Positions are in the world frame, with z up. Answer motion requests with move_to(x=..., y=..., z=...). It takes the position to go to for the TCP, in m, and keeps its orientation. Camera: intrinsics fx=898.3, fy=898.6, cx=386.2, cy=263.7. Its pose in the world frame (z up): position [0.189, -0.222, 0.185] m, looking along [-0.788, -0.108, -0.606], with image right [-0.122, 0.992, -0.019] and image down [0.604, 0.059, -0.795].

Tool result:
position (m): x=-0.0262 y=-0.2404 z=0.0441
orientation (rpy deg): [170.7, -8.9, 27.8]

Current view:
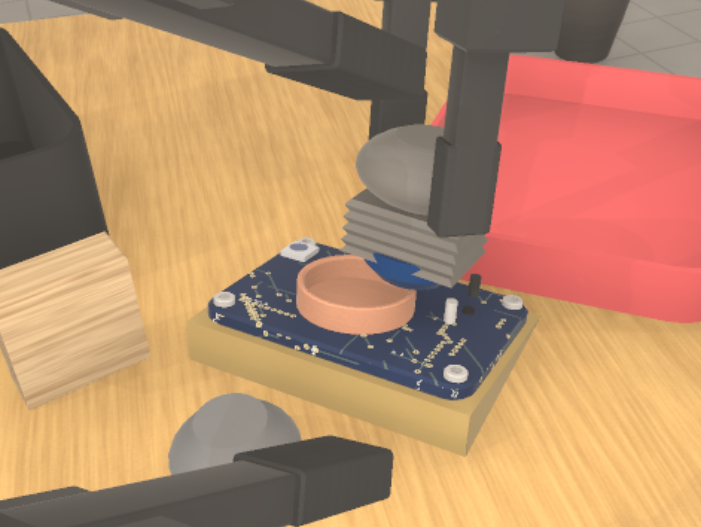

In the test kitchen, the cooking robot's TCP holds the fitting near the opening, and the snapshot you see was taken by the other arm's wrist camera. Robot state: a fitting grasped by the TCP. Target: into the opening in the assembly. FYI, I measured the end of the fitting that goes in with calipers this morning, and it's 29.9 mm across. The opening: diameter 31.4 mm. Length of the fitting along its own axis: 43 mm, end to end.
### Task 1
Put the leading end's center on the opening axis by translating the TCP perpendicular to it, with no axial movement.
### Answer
move_to(x=-0.0197, y=-0.2555, z=0.0466)
